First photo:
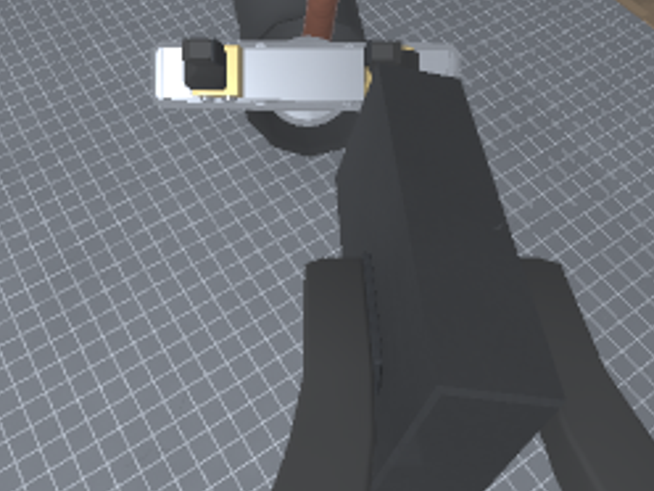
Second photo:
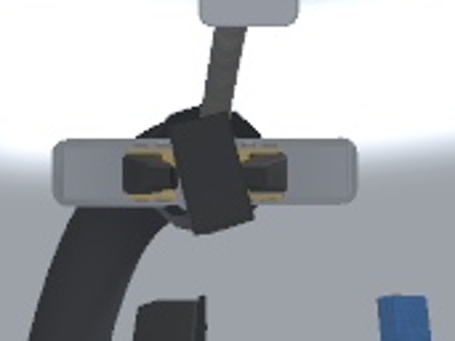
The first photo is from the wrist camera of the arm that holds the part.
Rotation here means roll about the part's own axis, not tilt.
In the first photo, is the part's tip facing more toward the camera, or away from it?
away
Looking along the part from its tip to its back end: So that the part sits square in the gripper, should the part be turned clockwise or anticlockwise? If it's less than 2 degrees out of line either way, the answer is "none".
clockwise
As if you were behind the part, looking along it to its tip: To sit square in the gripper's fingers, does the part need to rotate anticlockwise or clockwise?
anticlockwise
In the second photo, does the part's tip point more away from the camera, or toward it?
toward
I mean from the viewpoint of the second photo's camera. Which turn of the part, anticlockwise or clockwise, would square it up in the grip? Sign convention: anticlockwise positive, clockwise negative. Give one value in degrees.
-14
